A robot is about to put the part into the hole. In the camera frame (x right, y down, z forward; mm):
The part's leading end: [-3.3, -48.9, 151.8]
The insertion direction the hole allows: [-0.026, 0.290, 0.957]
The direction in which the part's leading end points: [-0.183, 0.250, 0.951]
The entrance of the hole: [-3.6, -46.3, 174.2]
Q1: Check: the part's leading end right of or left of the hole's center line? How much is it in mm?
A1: Left, 0.3 mm
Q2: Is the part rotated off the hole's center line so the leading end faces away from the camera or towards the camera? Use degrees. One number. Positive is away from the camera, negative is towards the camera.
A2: 2.1
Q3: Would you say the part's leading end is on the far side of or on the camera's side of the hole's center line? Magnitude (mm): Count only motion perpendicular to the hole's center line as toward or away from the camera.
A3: Camera's side, 4.0 mm
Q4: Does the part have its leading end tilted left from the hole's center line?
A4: Yes
